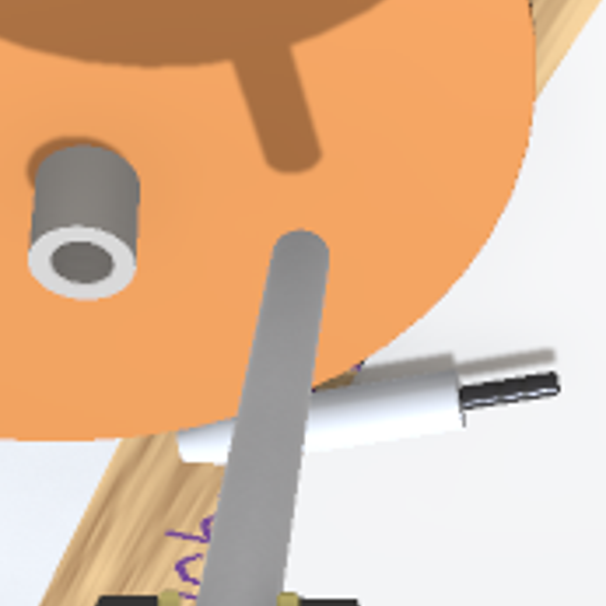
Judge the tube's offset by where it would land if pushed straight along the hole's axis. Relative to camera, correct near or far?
Far

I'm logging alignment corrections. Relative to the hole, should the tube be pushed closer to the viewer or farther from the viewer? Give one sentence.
It should be pushed farther from the viewer.

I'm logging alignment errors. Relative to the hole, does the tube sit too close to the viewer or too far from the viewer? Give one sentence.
It sits too close to the viewer.

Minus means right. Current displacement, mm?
-25.0 mm

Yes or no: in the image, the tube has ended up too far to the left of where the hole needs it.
No

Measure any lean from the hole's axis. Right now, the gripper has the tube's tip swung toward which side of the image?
Right

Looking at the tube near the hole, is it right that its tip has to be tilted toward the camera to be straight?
Yes

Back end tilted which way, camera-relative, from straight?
Toward the camera.

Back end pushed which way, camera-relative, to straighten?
Away from the camera.
